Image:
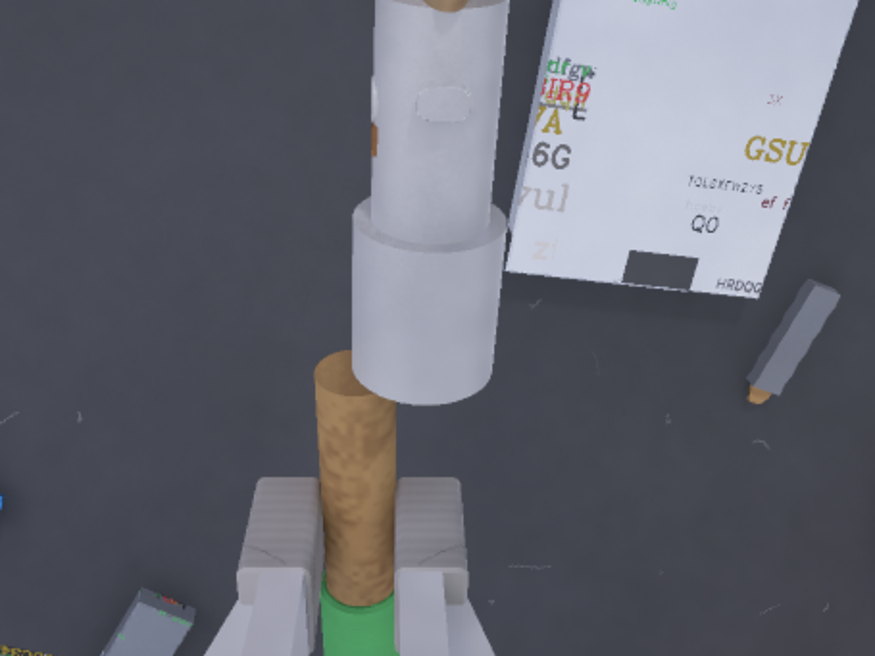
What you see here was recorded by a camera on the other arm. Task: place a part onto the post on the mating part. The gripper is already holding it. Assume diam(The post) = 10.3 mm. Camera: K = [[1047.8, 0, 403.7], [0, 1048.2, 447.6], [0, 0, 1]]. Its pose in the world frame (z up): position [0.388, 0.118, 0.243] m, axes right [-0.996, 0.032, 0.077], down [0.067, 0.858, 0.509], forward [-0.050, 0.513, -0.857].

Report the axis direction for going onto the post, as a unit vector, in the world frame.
[0.03, 0.99, -0.15]

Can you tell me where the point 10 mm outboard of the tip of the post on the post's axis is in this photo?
(353, 304)

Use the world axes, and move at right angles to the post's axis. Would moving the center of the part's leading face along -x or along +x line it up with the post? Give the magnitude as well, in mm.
+x, 8.4 mm

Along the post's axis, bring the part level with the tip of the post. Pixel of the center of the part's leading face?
(421, 370)

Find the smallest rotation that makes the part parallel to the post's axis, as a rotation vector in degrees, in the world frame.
[-2, 0, 2]

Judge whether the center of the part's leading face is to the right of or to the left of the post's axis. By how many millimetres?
Right, 8.4 mm

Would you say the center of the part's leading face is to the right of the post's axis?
Yes

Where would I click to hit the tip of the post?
(355, 372)

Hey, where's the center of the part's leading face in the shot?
(421, 366)

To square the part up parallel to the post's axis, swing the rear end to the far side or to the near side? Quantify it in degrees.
Near side, 2°

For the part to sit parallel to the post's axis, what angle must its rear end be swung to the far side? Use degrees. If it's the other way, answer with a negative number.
-2

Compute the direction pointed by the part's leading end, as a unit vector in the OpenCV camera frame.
[-0.04, 0.80, 0.60]

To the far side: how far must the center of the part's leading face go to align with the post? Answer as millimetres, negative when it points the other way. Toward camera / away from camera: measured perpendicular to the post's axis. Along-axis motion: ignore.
-0.3

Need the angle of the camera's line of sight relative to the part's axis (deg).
58°

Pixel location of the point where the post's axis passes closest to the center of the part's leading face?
(355, 368)

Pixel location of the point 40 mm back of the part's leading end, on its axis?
(439, 39)

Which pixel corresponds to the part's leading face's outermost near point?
(423, 406)
